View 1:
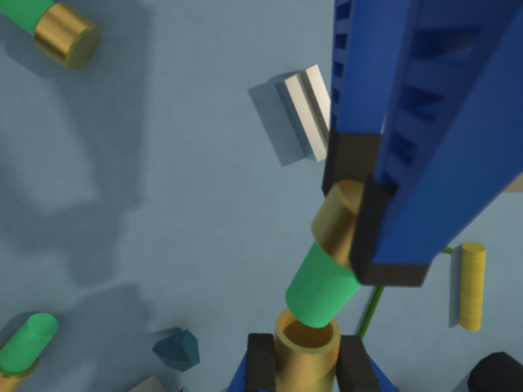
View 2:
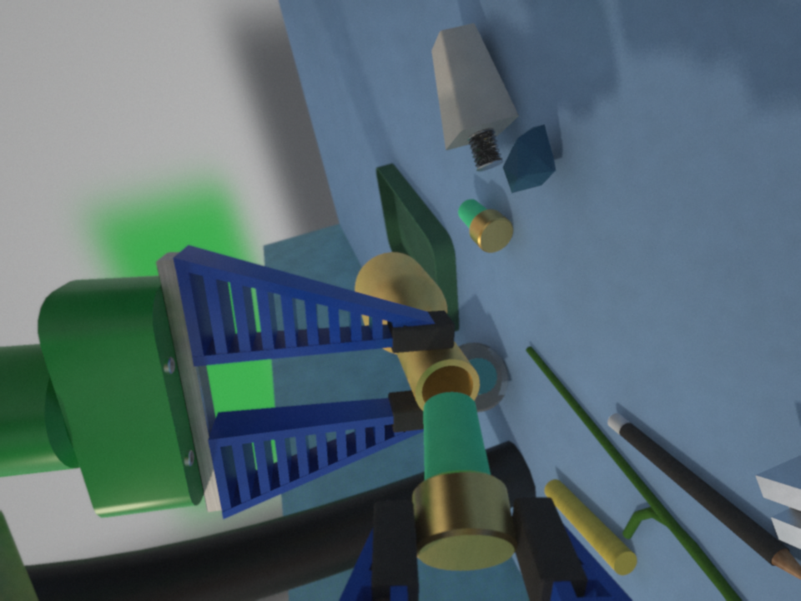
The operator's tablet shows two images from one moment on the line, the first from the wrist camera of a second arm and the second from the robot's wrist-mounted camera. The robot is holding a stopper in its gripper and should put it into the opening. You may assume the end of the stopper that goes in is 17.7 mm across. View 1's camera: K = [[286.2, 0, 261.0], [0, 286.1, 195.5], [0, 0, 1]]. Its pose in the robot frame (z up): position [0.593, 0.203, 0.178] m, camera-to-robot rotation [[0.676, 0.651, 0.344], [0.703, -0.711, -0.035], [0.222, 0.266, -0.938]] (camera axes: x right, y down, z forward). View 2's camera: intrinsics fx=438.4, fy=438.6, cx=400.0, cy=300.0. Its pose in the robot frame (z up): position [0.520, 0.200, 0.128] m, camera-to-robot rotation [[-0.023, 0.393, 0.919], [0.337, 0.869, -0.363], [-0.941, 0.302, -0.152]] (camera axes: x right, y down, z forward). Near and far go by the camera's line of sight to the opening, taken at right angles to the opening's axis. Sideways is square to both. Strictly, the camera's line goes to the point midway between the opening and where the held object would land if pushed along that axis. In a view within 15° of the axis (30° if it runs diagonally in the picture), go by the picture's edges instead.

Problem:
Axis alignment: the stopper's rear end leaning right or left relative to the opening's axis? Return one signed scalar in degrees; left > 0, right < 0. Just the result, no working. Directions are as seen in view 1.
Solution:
-22
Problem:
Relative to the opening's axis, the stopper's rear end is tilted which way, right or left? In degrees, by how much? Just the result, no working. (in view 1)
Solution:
22° right
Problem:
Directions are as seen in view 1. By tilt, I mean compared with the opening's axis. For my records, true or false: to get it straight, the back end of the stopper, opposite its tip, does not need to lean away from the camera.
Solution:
False
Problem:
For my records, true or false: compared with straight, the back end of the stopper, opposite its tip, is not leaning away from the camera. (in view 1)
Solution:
True
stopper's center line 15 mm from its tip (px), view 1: (329,273)
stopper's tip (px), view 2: (449,408)
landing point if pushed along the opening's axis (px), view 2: (438,387)
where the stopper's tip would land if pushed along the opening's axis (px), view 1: (305,334)
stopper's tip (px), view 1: (307,304)
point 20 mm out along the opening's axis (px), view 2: (467,424)
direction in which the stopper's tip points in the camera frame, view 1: [-0.37, 0.81, 0.46]
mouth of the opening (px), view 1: (307,327)
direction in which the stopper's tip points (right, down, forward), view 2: [-0.01, -0.66, 0.75]
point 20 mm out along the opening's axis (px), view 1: (311,279)
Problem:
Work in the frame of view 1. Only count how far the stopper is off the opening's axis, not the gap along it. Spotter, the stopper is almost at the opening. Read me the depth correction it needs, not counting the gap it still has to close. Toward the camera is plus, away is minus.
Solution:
-4 mm
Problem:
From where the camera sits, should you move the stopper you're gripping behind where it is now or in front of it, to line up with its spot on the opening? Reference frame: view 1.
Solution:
Behind
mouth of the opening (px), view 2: (447,389)
